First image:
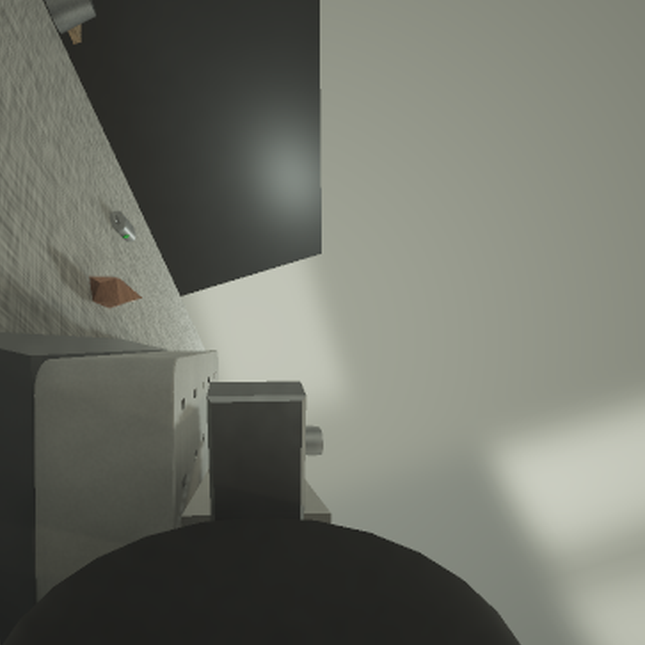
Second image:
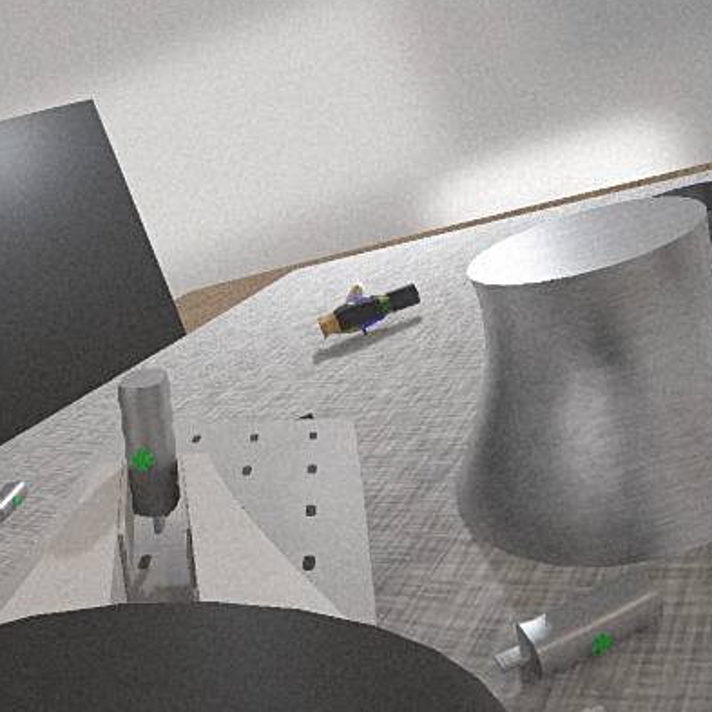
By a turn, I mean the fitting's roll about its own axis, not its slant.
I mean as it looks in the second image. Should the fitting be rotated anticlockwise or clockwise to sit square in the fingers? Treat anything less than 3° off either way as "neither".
anticlockwise
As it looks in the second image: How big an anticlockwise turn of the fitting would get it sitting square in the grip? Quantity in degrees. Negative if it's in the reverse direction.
15
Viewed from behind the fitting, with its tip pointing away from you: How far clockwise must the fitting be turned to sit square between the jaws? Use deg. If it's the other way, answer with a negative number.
-15
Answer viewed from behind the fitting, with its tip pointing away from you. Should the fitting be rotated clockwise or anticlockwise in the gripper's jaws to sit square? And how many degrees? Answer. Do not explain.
15° anticlockwise
